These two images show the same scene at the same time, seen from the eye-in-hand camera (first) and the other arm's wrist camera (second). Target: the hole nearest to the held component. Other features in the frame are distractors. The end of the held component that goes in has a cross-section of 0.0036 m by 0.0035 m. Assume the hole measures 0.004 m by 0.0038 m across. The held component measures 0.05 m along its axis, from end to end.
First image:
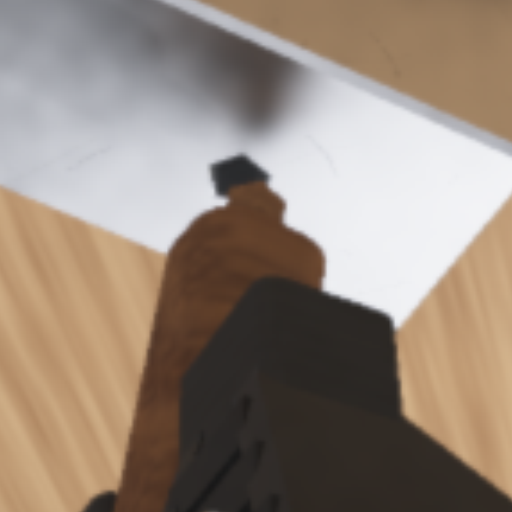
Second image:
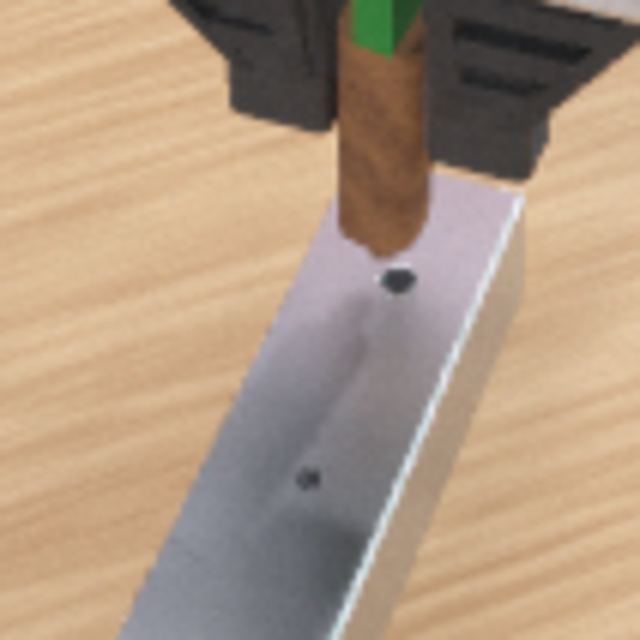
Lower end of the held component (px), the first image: (256, 200)
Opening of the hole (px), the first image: (237, 179)
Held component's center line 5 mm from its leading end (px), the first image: (246, 261)
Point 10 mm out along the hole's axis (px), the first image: (224, 291)
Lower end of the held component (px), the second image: (381, 248)
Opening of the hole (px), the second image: (398, 279)
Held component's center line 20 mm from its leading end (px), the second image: (388, 110)
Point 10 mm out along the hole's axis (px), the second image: (394, 213)
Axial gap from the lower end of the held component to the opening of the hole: 3.5 mm
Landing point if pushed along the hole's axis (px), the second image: (383, 270)
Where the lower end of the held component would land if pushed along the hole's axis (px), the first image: (259, 163)
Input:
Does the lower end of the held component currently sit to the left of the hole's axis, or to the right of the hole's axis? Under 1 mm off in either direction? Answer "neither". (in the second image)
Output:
Left
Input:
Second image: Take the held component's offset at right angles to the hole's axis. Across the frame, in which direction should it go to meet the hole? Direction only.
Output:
right
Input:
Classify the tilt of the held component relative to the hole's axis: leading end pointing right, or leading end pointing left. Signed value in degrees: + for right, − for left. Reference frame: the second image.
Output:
-5
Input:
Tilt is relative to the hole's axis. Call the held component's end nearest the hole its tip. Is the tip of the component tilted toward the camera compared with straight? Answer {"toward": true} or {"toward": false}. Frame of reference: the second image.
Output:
{"toward": false}
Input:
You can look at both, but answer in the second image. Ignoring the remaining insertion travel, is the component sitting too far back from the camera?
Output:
Yes.
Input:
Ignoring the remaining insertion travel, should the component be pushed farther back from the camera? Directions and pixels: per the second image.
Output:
No.
